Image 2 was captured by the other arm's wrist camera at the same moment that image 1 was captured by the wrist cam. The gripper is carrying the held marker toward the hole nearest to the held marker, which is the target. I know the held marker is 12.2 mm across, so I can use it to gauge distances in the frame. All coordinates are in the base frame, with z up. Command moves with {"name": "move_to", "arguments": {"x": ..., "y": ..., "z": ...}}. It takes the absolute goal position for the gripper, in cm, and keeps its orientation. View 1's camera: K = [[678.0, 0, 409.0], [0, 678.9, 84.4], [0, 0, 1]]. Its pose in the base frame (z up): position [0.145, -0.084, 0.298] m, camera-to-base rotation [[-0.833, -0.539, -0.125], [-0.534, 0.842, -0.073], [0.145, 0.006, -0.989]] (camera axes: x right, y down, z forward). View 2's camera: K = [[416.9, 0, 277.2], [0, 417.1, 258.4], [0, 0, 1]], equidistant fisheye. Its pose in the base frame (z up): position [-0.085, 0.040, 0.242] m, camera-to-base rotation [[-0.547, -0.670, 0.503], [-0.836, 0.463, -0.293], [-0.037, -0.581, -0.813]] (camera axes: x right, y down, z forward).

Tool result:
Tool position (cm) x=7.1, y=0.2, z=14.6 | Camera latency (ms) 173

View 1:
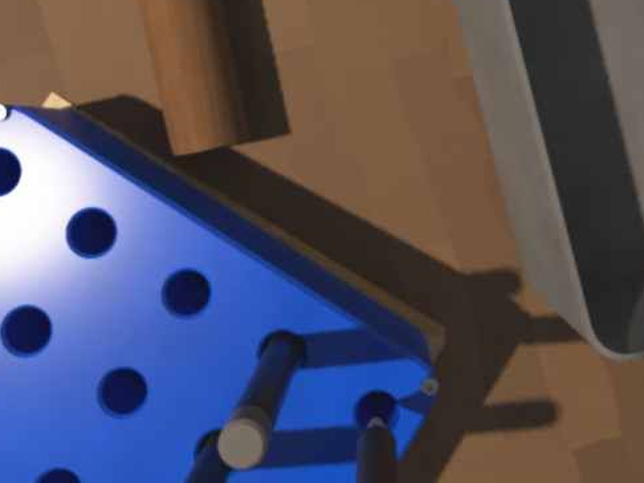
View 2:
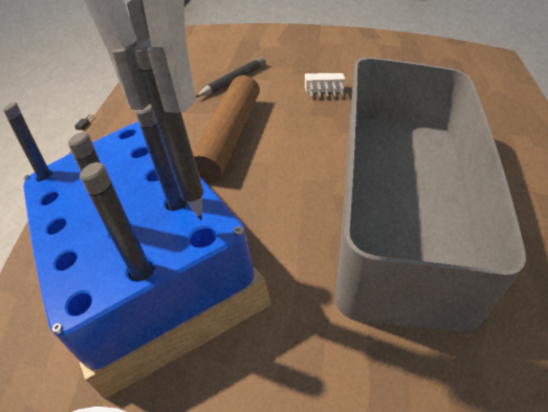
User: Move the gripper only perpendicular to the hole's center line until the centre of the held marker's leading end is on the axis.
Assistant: {"name": "move_to", "arguments": {"x": 6.9, "y": 0.5, "z": 14.6}}
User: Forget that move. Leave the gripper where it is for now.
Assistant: {"name": "move_to", "arguments": {"x": 7.1, "y": 0.2, "z": 14.6}}
